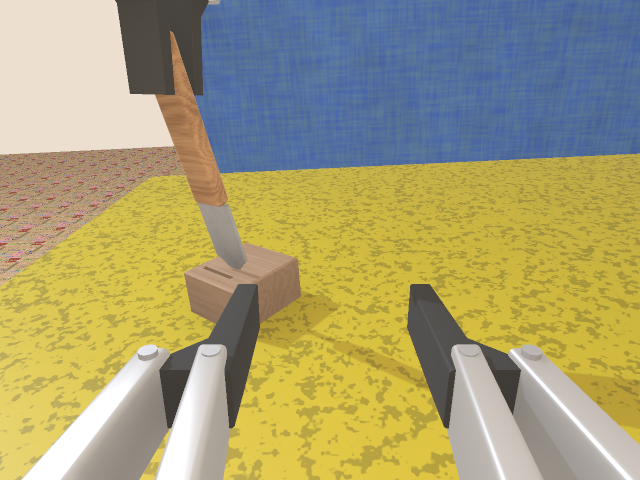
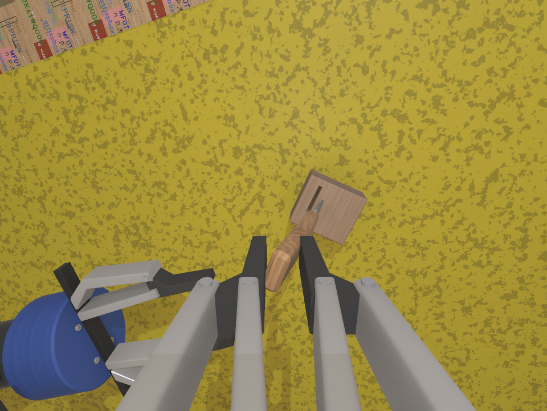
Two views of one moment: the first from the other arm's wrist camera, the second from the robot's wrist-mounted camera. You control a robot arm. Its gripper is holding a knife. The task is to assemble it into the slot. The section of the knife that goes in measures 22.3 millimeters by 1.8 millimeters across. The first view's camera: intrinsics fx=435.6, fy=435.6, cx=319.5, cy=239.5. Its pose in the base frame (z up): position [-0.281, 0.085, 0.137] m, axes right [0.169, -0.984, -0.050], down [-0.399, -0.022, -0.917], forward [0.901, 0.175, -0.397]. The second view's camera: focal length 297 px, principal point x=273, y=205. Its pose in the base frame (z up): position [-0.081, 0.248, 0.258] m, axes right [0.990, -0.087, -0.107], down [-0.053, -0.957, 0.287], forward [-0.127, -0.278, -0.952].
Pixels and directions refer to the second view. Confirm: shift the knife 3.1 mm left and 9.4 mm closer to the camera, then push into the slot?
Not yet. Tilt the knife's rear end 10° right and 6° farther from the camera, pivoting on its tip. Roll it 4° clockwise, as seen from its rear end. Then make that move, and slide it straight in.
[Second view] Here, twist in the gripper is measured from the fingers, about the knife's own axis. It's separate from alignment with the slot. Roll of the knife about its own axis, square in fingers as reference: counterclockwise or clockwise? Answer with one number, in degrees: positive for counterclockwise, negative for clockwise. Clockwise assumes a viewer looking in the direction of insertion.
-21
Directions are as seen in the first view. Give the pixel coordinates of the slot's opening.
x=218, y=272
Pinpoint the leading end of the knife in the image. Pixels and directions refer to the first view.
x=235, y=268
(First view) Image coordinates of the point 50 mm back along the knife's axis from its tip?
x=207, y=189
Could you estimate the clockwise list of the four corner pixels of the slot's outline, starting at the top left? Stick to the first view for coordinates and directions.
x=203, y=267, x=206, y=266, x=233, y=276, x=230, y=278
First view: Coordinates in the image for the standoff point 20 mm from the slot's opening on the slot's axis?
x=212, y=239
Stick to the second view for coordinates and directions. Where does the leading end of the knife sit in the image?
x=319, y=210
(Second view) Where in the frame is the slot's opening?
x=314, y=199
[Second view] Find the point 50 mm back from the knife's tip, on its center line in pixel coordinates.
x=307, y=227
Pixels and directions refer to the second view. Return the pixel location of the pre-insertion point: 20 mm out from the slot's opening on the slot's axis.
x=314, y=206
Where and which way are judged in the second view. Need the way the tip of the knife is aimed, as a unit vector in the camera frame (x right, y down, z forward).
[0.30, -0.20, 0.93]
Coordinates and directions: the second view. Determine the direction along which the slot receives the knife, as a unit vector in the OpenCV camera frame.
[0.11, -0.29, 0.95]
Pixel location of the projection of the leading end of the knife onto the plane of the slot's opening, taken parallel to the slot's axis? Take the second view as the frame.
x=319, y=210
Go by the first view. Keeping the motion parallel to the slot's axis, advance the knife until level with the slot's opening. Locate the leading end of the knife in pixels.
x=235, y=269
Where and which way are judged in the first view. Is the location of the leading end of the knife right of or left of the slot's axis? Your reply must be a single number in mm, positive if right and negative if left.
+9.9
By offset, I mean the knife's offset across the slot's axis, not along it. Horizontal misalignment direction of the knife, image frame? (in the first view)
right
